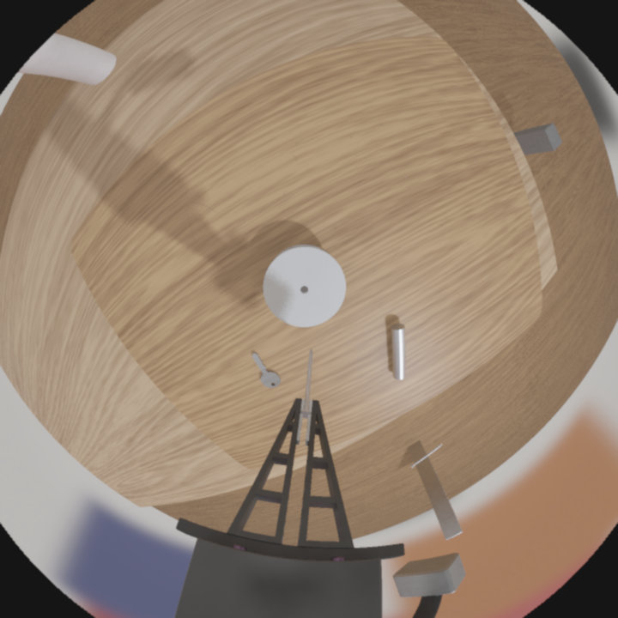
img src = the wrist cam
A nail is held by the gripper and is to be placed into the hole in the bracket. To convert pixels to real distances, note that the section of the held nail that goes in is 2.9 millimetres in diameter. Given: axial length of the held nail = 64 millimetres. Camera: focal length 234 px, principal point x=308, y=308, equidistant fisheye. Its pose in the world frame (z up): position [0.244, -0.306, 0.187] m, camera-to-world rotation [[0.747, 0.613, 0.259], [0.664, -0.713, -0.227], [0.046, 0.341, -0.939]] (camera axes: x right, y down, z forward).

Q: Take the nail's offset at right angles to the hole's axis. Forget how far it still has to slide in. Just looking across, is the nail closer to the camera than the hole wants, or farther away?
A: farther away

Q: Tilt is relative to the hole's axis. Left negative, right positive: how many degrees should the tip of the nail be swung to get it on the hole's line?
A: -6°

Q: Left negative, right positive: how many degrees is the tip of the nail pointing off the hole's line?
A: 6°

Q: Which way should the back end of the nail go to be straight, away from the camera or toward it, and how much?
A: Toward the camera, 5 degrees.

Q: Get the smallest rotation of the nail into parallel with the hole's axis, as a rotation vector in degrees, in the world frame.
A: [-8, 1, 0]

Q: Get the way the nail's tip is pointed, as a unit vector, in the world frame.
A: [0.01, 0.14, -0.99]

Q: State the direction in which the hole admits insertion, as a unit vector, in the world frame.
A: [0.00, 0.00, -1.00]

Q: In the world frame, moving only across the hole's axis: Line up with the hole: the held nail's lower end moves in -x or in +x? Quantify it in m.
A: -x, 0.0331 m
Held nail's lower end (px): x=311, y=348
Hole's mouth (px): x=304, y=289
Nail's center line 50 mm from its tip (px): x=307, y=396
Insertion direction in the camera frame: [-0.05, -0.34, 0.94]
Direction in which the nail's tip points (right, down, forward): [0.06, -0.43, 0.90]
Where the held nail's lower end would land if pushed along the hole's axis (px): x=311, y=344
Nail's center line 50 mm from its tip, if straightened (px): x=316, y=390
